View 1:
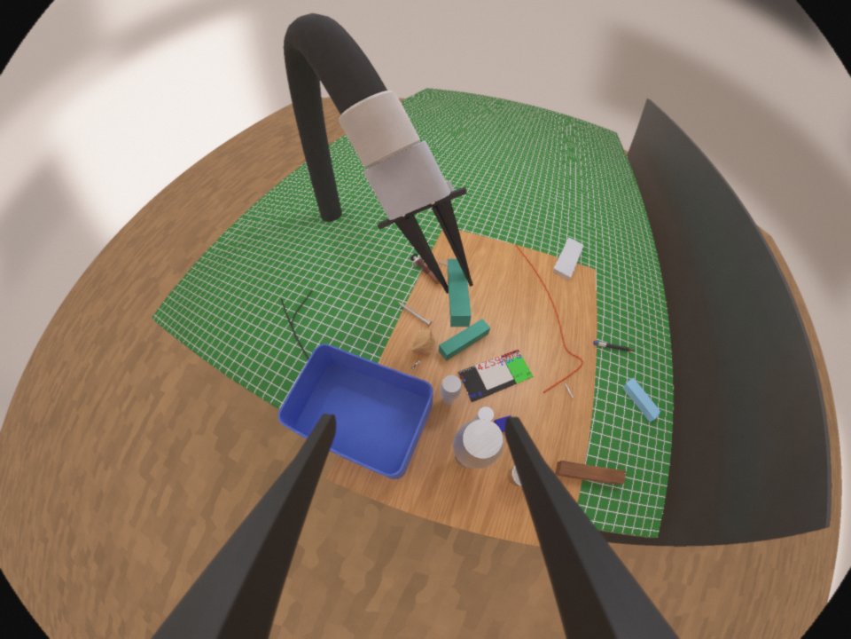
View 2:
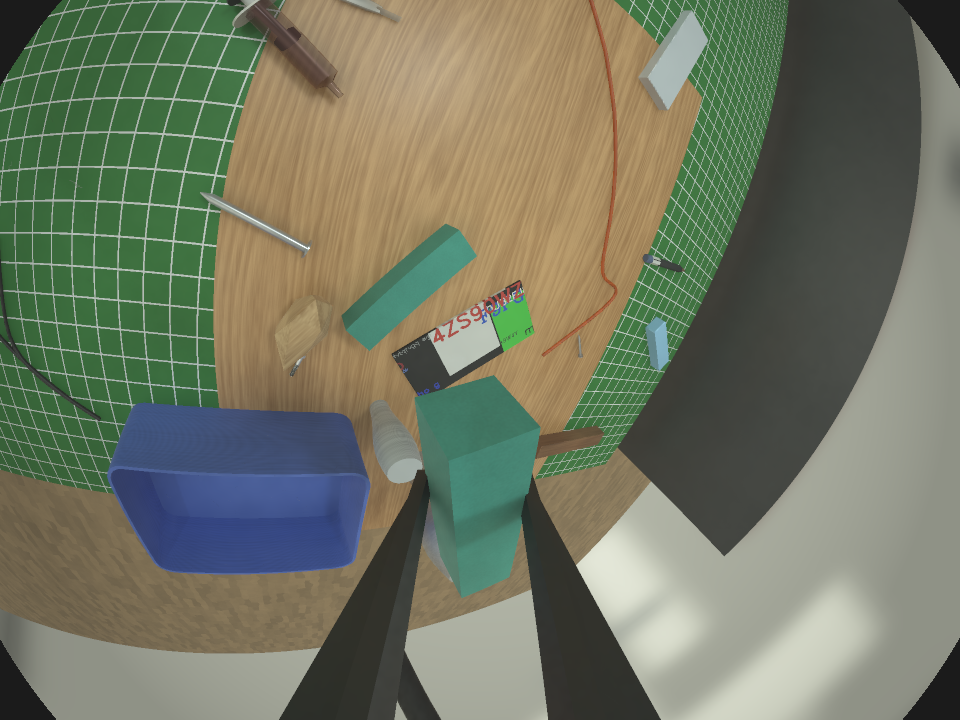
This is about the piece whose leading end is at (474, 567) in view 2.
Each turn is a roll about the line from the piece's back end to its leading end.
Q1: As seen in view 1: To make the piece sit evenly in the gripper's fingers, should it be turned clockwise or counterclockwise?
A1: Counterclockwise
